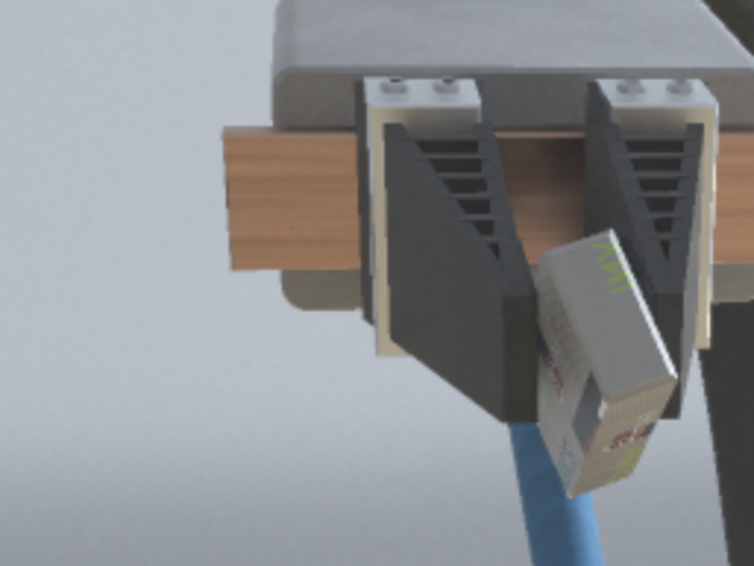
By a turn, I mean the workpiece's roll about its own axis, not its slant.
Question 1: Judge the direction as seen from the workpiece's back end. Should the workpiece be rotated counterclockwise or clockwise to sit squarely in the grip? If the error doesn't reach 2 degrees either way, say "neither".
Counterclockwise
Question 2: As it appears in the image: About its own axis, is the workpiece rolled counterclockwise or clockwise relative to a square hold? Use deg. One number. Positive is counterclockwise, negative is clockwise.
19
